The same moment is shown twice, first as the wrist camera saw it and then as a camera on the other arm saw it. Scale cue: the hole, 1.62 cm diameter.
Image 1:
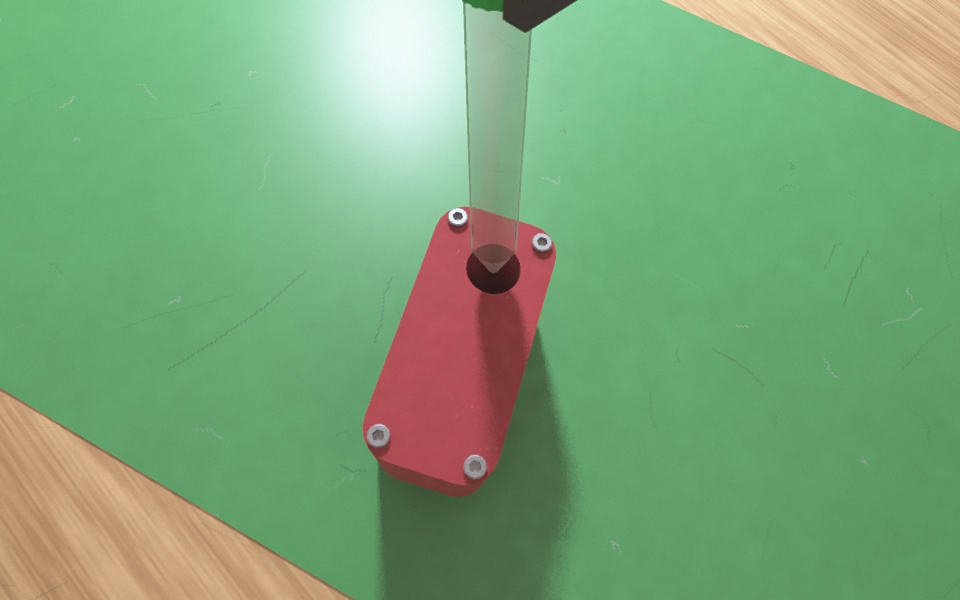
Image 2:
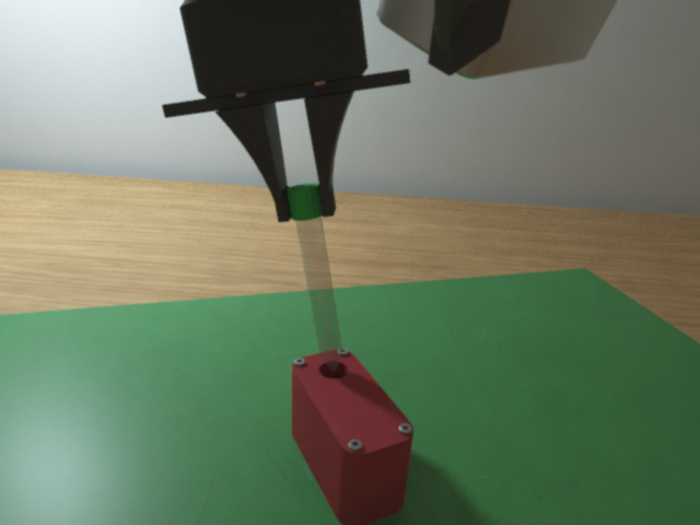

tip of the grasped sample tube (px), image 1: (493, 268)
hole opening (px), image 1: (493, 268)
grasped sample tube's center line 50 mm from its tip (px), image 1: (495, 140)
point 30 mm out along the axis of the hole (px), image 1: (503, 219)
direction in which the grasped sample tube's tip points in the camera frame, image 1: [0.01, 0.54, 0.84]
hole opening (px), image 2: (333, 369)
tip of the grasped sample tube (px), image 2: (333, 369)
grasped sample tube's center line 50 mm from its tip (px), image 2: (319, 285)
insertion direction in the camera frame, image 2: [-0.05, 0.90, 0.43]
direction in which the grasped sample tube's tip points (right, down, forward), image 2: [0.14, 0.93, 0.34]
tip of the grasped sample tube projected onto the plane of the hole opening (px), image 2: (333, 369)
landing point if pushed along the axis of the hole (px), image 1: (493, 269)
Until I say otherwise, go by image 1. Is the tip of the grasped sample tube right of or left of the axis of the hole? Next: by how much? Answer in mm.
0.0 mm
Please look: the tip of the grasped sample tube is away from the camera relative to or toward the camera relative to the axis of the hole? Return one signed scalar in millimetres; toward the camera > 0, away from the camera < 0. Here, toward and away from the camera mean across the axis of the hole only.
0.2
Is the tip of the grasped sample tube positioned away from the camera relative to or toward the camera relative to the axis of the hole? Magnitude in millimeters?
toward, 0.2 mm
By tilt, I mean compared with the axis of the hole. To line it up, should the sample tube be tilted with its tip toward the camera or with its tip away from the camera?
Tilt it 10.2° with its tip away from the camera.
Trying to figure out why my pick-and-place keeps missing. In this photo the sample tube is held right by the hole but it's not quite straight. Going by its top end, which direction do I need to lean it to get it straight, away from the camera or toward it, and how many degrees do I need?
Toward the camera, 10.2°
